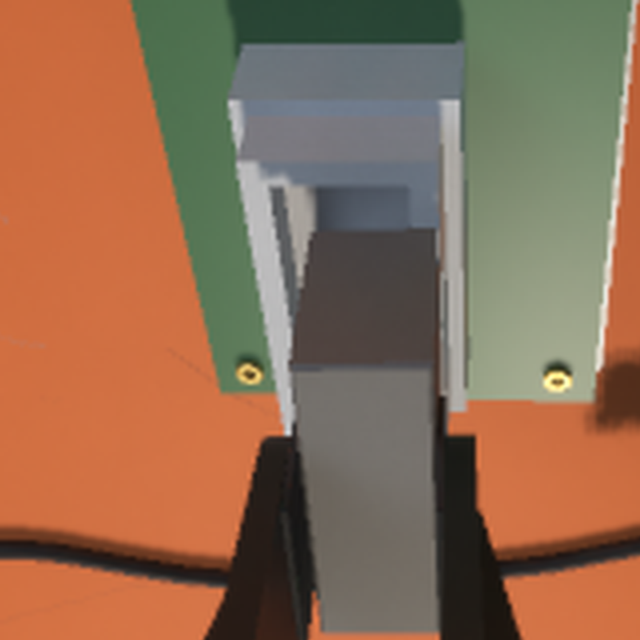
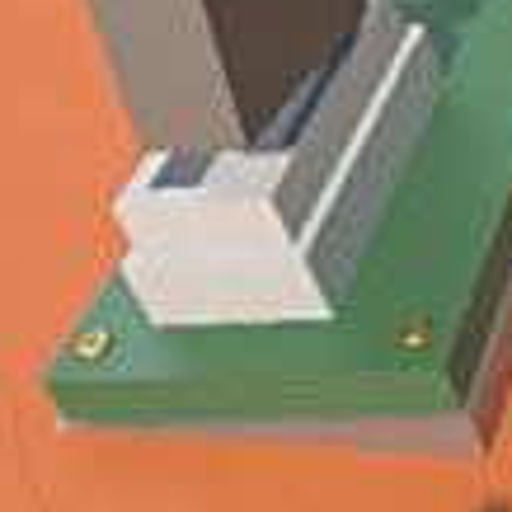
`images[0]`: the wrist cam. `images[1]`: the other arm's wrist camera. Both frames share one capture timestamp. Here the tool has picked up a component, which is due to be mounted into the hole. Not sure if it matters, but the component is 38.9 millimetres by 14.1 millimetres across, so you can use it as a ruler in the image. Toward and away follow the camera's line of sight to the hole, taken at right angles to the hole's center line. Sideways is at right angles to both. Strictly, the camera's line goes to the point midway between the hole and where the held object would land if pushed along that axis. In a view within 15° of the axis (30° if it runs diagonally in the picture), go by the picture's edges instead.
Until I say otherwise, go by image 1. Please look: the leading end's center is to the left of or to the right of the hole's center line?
right
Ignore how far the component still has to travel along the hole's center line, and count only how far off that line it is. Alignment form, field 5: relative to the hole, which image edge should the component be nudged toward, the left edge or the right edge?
Left edge
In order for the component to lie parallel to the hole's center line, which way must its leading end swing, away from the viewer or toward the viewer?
toward
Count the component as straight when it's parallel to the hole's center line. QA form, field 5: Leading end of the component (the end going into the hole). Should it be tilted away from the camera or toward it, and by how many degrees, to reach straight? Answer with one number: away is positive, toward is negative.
-10°
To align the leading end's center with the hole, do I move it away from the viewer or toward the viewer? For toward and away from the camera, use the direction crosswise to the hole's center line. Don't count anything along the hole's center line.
toward
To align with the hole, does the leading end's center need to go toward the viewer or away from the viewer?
toward
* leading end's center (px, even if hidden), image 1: [383, 368]
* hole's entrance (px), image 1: [352, 319]
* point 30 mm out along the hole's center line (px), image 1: [322, 516]
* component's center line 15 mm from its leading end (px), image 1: [376, 449]
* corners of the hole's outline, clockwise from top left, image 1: [268, 185], [408, 185], [422, 431], [306, 427]
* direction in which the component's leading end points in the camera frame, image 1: [0.06, -0.67, 0.74]
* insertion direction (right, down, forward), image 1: [0.10, -0.78, 0.62]
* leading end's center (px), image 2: [265, 77]
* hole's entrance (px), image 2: [262, 89]
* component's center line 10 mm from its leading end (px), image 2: [244, 9]
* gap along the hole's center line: 4.5 mm
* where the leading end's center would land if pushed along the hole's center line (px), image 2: [277, 104]
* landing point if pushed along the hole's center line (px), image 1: [386, 342]
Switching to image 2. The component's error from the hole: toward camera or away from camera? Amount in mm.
Toward camera, 5.3 mm.
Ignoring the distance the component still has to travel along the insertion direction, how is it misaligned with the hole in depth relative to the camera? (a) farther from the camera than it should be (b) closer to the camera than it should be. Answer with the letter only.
b
